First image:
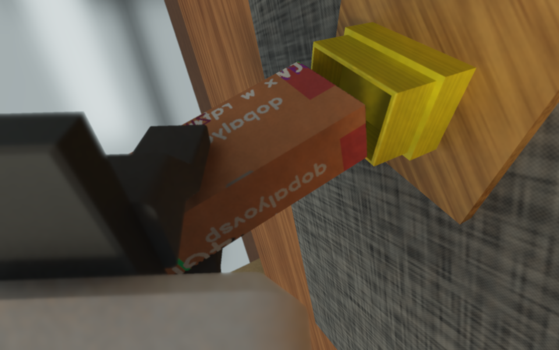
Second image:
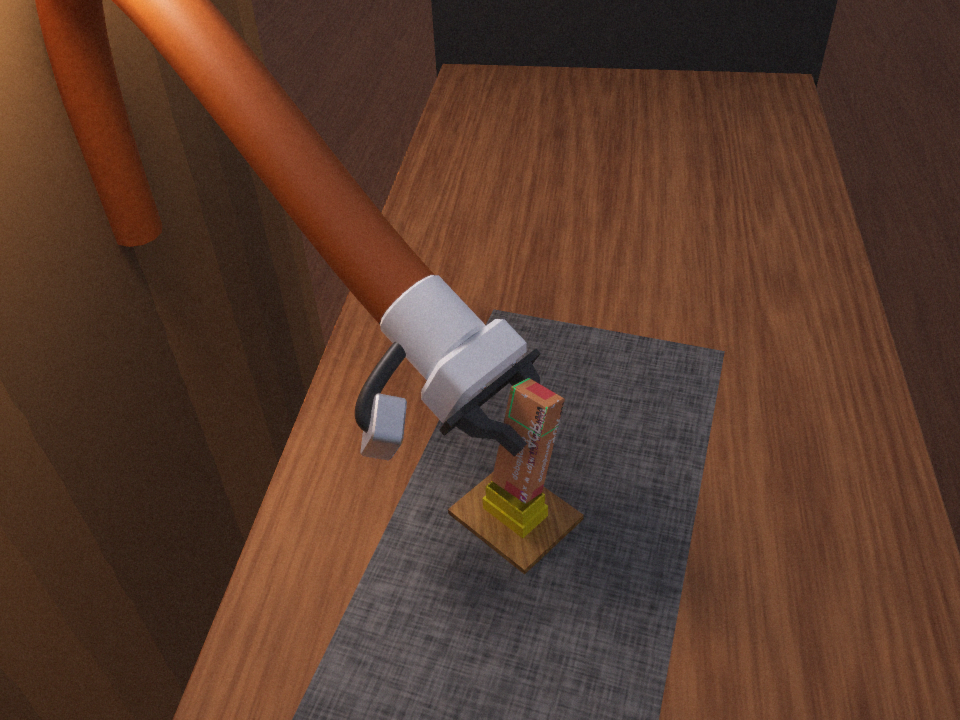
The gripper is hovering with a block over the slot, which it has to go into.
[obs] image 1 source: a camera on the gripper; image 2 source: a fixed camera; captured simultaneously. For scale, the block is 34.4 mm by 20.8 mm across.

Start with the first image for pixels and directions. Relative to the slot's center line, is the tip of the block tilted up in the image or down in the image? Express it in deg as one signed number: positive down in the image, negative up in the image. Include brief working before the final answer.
Tip at (333, 106)
30 mm back along its center line: (255, 151)
If it were straight, that would be at (250, 131)
The difference has a component of 21.9 px down in the image
At about 3.31 px/mm, that's 21.9 / 3.31 = 6.6 mm
Its tail end leans asin(6.6 / 30) = 13° that way, so its tip points up in the image
Answer: -13

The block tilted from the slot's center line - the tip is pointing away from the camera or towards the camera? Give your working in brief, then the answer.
If it were straight, the block would be seen about 56° from end-on
It's seen about 66° from end-on
Its tail end leans 66 - 56 = 10° away from the camera, so its tip points towards the camera
Answer: towards

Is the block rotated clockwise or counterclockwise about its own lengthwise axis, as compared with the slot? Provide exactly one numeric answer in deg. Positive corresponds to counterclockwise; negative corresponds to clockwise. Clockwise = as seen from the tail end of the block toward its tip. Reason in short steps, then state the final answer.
Across its tip, its midline runs from (329, 81) to (336, 127)
Matched to the slot, that would run from (330, 81) to (335, 127)
So it's rolled about 2° counterclockwise
Answer: +2

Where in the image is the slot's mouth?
(341, 102)

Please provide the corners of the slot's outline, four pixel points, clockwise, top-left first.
(314, 46), (391, 95), (371, 161), (308, 106)

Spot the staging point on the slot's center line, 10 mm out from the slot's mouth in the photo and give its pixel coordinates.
(316, 109)

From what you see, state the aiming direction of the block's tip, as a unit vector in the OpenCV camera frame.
[0.84, -0.51, 0.16]

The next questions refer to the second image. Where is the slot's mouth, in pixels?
(514, 490)

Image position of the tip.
(516, 487)

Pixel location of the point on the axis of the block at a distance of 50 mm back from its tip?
(528, 436)

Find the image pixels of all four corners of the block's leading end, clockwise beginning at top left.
(492, 481), (508, 471), (540, 493), (525, 503)

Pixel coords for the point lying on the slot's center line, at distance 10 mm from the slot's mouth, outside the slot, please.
(514, 481)

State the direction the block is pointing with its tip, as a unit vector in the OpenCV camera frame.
[-0.15, 0.85, 0.51]

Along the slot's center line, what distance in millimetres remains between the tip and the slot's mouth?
2.9 mm

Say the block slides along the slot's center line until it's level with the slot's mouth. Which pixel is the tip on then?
(516, 489)

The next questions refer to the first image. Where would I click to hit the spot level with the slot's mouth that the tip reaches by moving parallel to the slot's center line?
(340, 104)
